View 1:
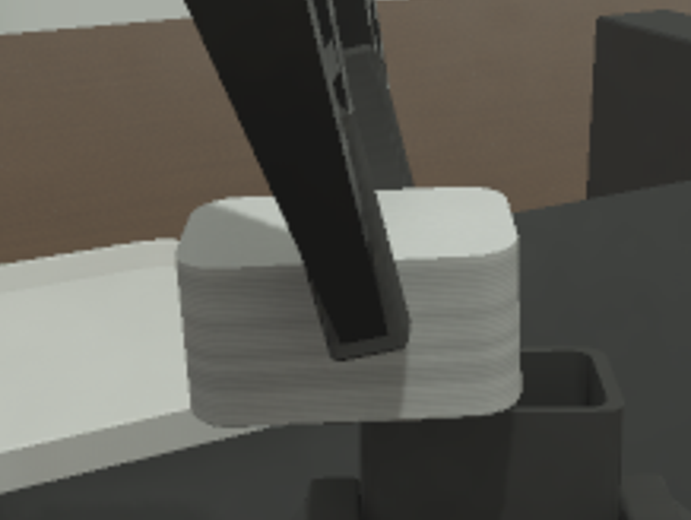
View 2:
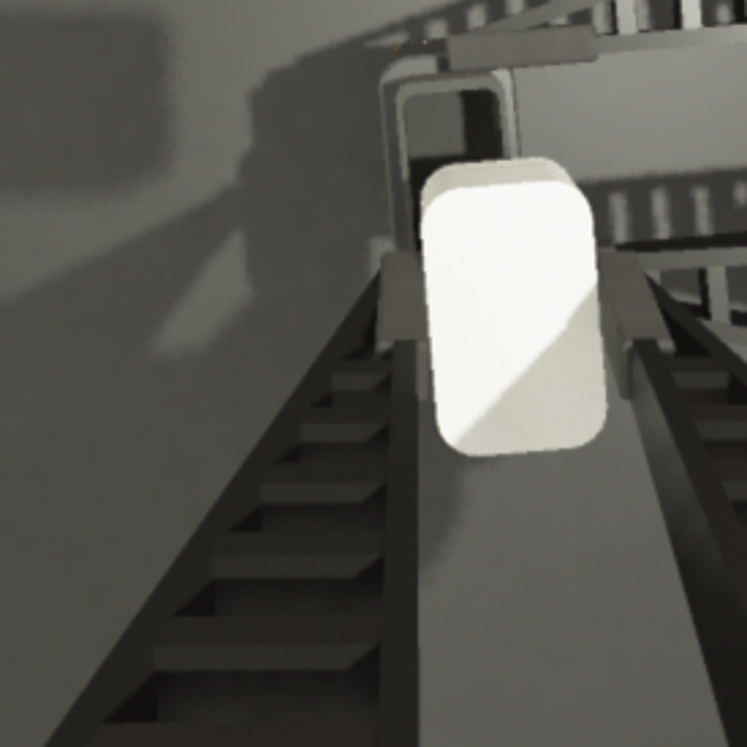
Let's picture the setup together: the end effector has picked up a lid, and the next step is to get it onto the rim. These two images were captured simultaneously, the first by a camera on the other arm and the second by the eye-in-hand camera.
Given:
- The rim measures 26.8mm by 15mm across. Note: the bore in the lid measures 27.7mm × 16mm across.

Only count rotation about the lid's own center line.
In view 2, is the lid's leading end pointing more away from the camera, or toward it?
Away

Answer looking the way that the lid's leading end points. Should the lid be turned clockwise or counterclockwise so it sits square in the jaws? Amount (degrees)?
5° clockwise
